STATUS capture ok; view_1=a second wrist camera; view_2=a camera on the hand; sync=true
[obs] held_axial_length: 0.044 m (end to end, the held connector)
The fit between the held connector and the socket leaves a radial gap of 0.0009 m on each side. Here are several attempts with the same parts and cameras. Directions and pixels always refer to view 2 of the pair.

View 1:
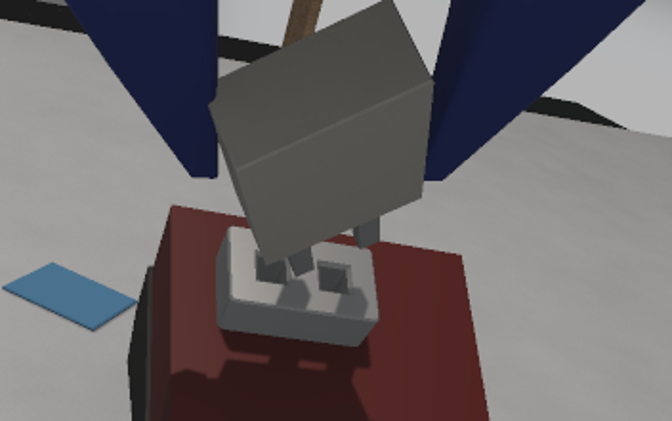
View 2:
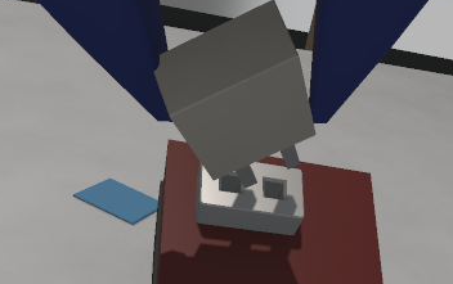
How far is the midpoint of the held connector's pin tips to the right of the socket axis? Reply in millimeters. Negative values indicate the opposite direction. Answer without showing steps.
2.7

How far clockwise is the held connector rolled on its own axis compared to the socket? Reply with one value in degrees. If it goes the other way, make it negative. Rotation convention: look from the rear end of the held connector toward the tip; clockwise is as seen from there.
-19.3

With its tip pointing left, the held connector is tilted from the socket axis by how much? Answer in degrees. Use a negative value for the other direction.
-21.1

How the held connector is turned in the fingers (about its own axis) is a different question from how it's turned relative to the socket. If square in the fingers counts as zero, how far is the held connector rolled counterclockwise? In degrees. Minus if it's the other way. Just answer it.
21.1

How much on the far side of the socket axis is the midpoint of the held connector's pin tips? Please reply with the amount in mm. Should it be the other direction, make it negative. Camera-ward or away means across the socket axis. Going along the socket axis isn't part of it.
1.2
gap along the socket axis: 6.5 mm

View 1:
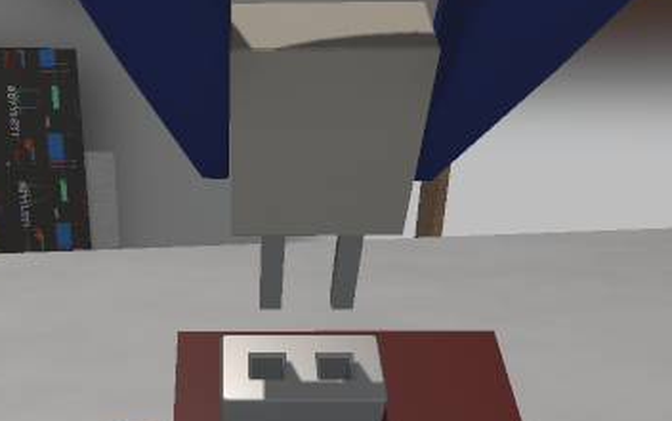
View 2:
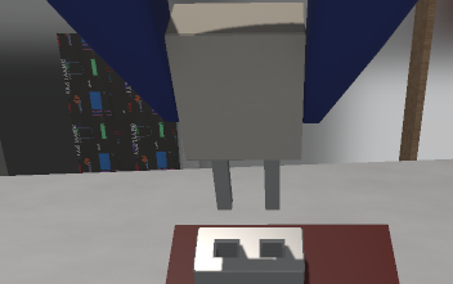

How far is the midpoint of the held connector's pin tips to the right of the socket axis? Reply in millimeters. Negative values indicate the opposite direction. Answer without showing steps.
0.4

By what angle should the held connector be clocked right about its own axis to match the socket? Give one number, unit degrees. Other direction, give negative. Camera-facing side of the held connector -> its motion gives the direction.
1.0

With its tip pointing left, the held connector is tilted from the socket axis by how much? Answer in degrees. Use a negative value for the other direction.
-0.8

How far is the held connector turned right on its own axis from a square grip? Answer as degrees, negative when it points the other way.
0.0

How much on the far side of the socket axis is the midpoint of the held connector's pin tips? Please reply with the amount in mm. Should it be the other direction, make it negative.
4.9
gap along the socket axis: 10.2 mm

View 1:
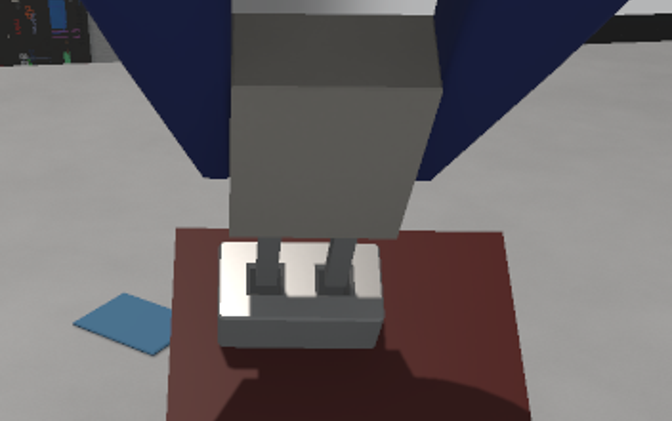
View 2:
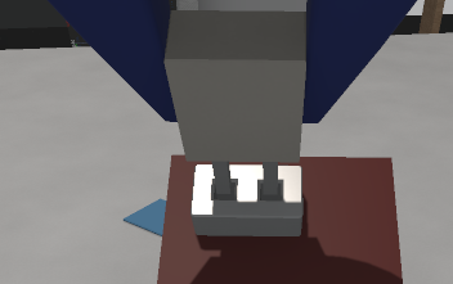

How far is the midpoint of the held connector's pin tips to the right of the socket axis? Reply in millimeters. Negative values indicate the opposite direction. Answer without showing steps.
0.0

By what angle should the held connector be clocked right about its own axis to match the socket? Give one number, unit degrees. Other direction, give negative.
0.0

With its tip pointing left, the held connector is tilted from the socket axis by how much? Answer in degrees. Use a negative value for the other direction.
0.0

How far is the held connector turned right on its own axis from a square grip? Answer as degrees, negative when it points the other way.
0.0

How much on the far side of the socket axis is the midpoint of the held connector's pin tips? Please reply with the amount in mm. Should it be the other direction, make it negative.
0.0
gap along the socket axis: 0.4 mm

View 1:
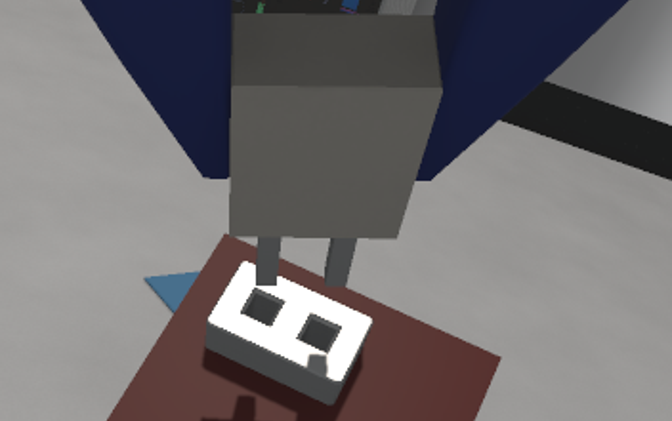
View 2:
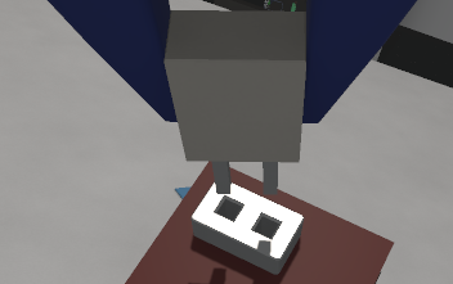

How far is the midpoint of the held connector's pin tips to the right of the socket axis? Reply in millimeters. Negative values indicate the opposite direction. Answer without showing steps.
-0.3

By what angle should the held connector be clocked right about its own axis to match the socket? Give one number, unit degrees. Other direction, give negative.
-25.8

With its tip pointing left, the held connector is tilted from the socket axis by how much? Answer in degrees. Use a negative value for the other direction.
-3.2

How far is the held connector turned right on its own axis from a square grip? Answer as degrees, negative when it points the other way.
0.0

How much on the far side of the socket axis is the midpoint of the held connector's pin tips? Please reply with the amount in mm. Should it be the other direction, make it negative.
-0.6
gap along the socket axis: 14.0 mm

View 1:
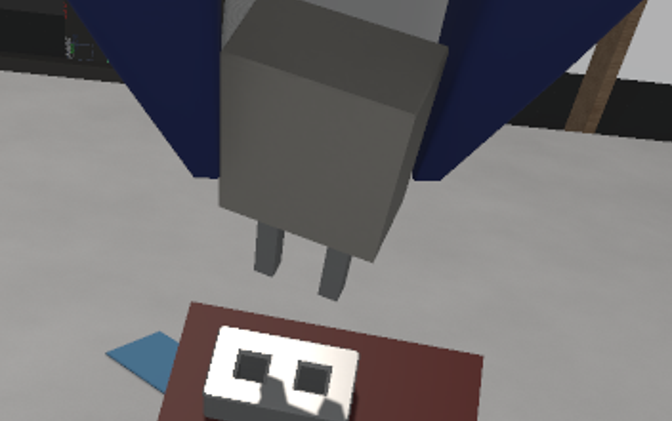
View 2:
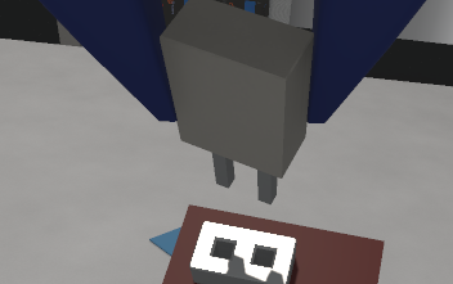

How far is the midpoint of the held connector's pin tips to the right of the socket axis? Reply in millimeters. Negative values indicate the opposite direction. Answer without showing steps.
2.0

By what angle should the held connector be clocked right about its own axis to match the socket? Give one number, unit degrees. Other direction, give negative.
12.7

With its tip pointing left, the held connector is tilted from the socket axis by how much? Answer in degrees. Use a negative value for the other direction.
0.0

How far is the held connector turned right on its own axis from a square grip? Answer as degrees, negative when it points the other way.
-24.0

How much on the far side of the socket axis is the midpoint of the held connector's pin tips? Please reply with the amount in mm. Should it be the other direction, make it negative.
6.4
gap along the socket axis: 20.4 mm

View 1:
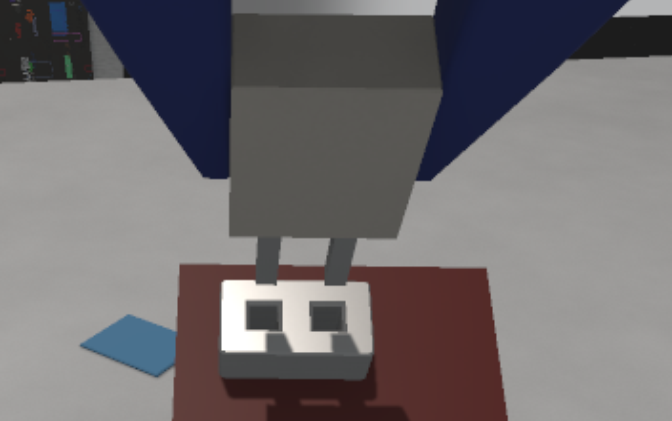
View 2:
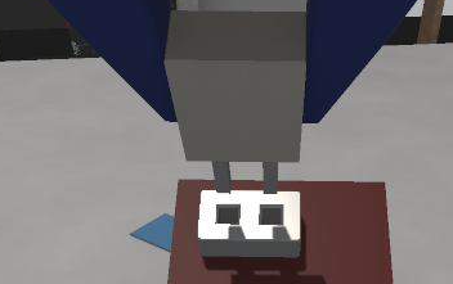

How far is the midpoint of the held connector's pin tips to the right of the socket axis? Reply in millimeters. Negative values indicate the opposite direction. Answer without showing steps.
-0.2

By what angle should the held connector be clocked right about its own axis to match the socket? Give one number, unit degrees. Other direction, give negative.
0.0

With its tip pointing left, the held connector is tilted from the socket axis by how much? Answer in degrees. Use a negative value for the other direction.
0.0

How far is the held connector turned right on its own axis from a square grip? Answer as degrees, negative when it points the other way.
0.0

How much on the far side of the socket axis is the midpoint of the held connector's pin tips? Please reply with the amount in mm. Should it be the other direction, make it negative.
0.4
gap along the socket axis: 10.9 mm
